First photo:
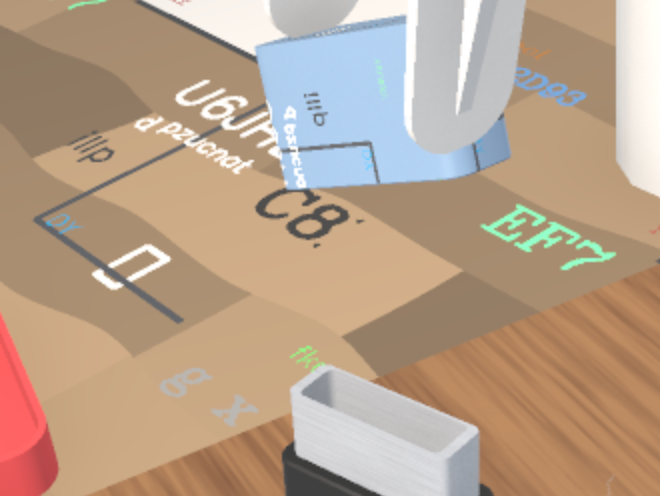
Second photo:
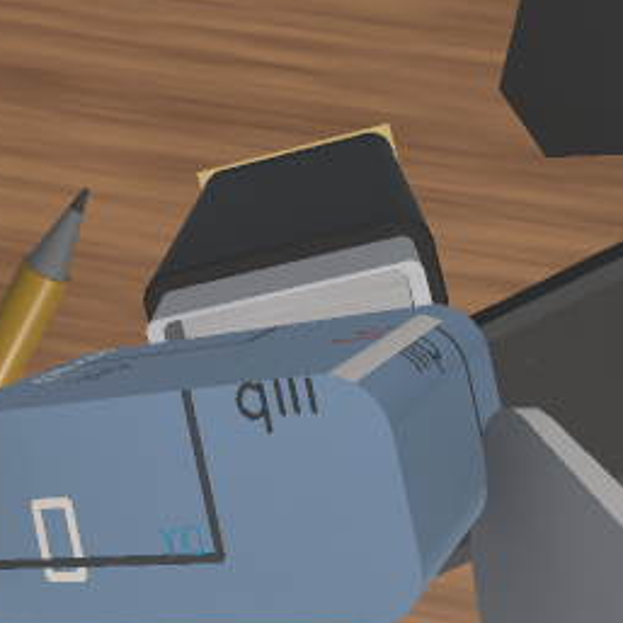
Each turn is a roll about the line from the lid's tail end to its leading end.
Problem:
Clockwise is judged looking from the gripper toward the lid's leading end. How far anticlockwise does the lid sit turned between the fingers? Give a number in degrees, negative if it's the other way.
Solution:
14.9

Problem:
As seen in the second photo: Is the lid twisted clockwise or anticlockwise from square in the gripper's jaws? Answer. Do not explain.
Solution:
anticlockwise

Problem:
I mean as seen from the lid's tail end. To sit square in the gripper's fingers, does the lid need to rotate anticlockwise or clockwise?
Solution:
clockwise

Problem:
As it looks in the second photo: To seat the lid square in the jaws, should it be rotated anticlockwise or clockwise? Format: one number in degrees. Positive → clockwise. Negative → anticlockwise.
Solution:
14.9
